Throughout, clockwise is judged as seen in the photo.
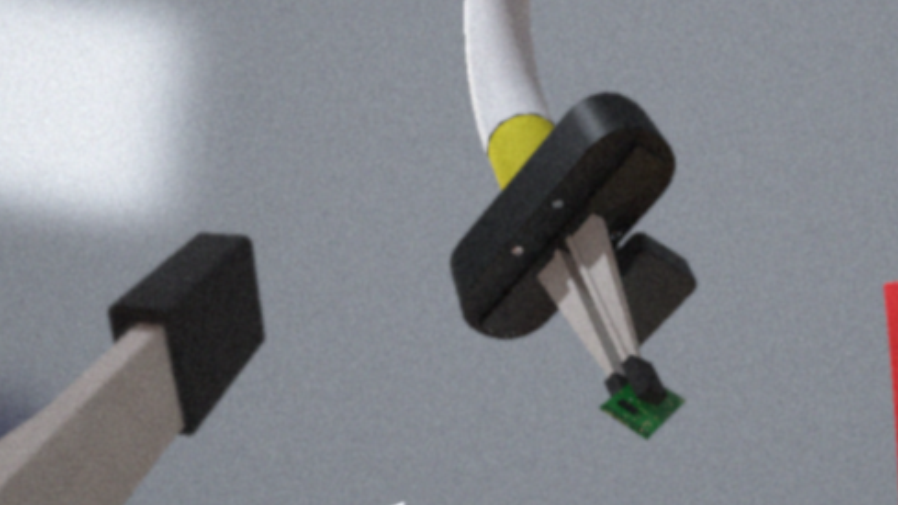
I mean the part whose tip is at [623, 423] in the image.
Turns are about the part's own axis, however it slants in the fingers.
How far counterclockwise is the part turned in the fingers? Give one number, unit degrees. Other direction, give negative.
13
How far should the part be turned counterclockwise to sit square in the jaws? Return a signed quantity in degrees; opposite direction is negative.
-13
